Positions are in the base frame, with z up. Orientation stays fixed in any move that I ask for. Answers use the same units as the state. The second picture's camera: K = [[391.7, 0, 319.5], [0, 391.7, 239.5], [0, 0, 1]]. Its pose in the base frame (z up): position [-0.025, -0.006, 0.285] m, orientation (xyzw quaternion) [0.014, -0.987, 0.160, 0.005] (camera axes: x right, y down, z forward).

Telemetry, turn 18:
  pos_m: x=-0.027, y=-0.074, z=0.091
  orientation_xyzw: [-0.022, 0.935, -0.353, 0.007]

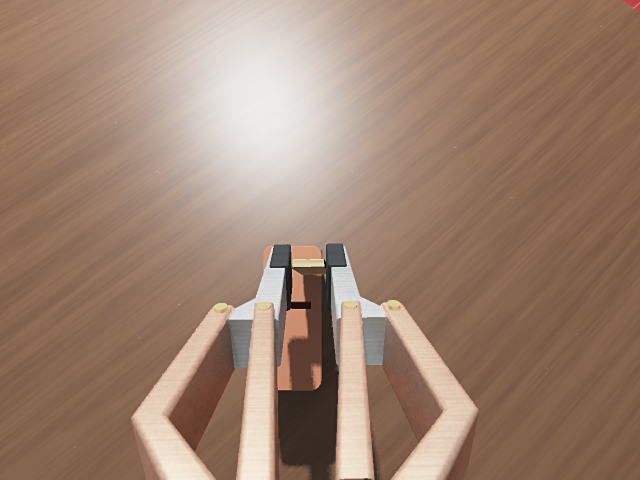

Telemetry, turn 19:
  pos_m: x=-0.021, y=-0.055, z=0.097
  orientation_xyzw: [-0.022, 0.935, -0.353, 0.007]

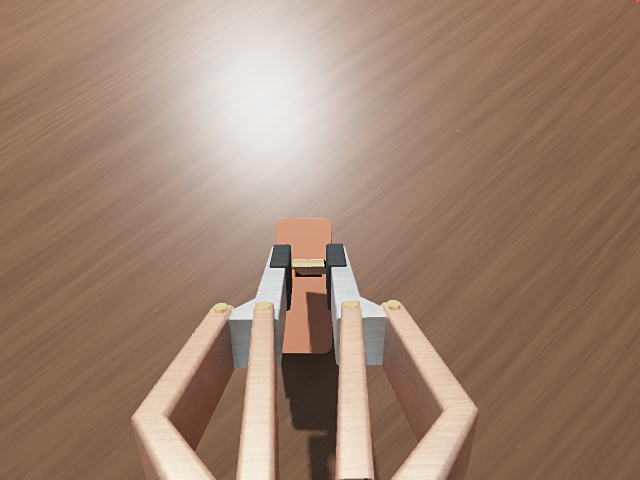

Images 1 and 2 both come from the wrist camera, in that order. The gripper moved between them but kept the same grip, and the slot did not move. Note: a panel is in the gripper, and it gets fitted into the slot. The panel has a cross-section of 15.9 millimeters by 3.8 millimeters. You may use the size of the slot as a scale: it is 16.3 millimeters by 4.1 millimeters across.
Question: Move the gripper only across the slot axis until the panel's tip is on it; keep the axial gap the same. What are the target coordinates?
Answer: x=-0.017, y=-0.055, z=0.097

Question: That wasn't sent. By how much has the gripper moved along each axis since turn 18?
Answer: x=0.006, y=0.019, z=0.006

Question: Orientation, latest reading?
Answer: [-0.022, 0.935, -0.353, 0.007]

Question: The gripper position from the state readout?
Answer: x=-0.021, y=-0.055, z=0.097

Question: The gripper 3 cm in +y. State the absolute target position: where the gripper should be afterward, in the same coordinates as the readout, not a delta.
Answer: x=-0.021, y=-0.025, z=0.097
